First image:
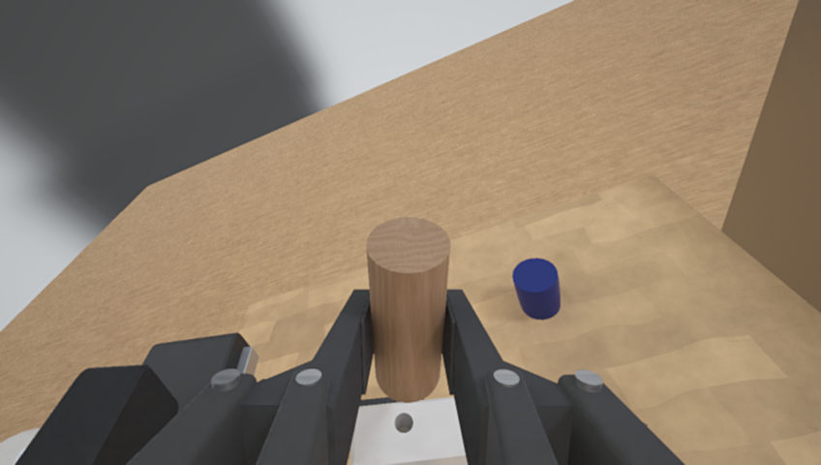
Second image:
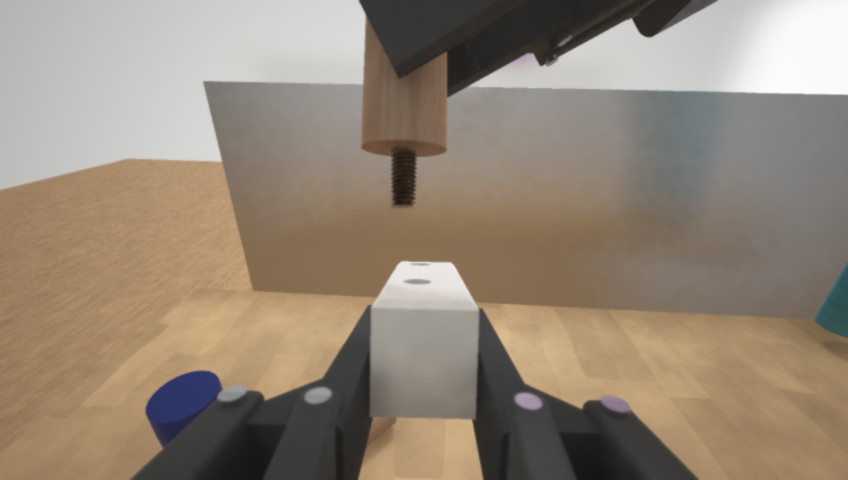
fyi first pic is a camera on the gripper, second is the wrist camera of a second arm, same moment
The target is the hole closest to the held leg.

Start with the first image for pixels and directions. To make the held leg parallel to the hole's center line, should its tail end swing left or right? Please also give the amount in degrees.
0°

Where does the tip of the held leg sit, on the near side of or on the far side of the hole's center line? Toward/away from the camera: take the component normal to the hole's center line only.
Far side

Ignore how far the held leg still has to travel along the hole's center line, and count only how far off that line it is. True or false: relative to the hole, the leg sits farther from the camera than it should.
True

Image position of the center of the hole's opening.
[403, 422]

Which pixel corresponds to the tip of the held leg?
[407, 389]

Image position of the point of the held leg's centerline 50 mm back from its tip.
[408, 318]

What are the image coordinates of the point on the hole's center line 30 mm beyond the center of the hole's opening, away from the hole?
[403, 392]

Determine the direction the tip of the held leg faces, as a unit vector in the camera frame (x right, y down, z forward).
[-0.01, 0.77, 0.64]

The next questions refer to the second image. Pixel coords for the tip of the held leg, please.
[403, 208]

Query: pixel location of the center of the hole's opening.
[417, 281]

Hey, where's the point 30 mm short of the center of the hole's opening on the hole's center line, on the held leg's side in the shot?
[419, 179]

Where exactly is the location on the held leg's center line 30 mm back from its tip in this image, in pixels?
[405, 105]

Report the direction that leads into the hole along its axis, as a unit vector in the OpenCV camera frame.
[-0.02, 1.00, 0.07]

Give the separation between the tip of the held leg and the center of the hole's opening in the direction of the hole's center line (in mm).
21.8 mm

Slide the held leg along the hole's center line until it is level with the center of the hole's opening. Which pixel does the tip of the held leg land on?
[401, 279]

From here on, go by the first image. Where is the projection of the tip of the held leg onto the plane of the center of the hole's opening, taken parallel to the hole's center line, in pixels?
[407, 411]

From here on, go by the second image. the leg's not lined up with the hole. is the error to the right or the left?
to the left
